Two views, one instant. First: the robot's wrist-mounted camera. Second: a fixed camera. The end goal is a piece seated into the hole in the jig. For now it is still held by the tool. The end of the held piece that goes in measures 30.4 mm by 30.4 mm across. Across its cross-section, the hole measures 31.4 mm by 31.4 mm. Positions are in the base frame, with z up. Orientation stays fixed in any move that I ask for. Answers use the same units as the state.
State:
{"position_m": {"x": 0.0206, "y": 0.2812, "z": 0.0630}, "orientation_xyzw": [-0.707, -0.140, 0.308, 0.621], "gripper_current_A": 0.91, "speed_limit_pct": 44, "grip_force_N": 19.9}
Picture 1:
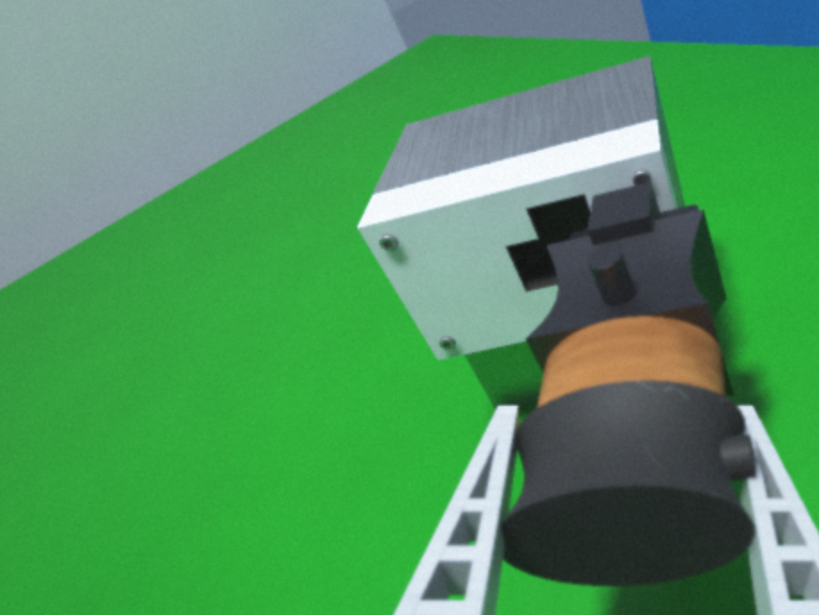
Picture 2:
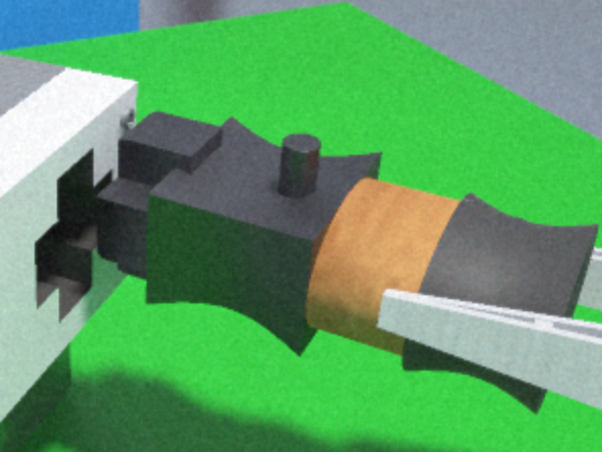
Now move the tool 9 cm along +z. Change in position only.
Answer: {"x": 0.0000, "y": 0.0000, "z": 0.0900}
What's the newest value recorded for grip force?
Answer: 19.9 N
